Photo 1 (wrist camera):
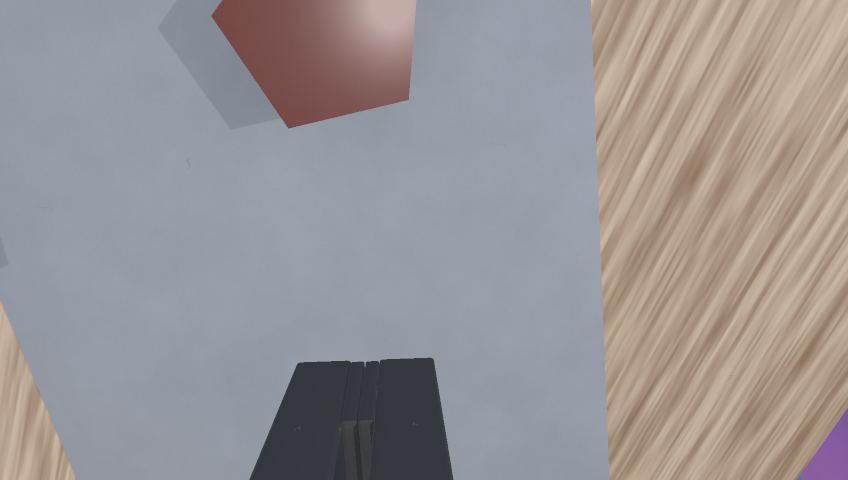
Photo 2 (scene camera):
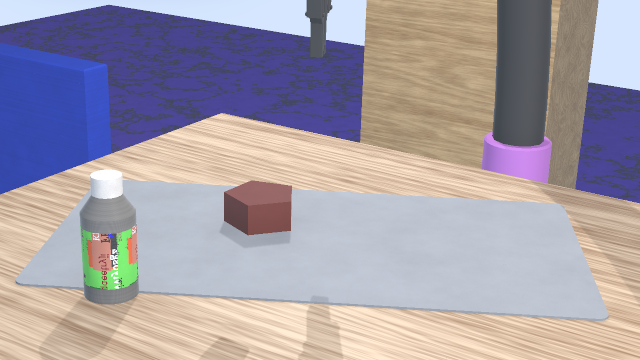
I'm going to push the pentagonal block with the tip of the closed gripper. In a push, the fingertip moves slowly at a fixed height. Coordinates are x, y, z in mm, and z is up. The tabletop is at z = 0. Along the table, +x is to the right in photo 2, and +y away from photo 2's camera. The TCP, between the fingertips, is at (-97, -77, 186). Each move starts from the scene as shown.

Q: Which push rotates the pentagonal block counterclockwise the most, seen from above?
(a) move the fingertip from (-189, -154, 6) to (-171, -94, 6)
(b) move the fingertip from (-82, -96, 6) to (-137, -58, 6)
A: (b)
